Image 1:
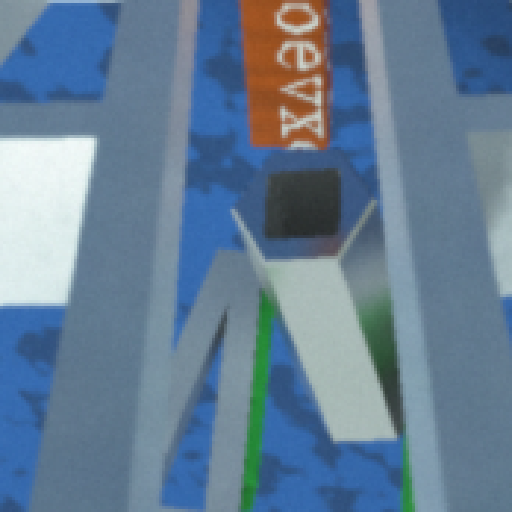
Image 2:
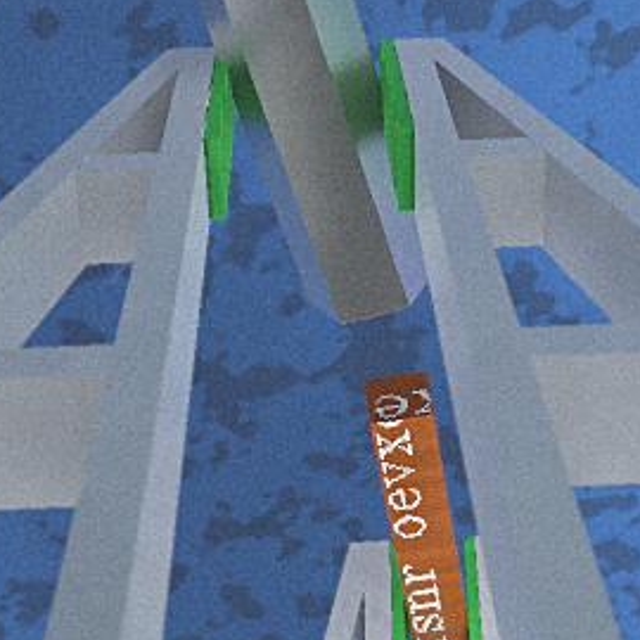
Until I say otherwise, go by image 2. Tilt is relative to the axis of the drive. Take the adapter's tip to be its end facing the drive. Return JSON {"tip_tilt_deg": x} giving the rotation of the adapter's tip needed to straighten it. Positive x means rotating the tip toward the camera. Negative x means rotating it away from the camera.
{"tip_tilt_deg": -9}
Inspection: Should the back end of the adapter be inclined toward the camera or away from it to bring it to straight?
The back end should be inclined 9° toward the camera.
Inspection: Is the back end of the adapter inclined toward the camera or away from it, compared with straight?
The back end is inclined 9° away from the camera.
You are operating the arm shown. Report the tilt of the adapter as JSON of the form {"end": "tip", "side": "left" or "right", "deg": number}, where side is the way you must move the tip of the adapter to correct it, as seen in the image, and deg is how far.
{"end": "tip", "side": "left", "deg": 8}
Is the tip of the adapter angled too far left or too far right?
Too far right
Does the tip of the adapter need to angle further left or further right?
Further left
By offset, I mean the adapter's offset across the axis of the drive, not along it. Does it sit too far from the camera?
Yes.
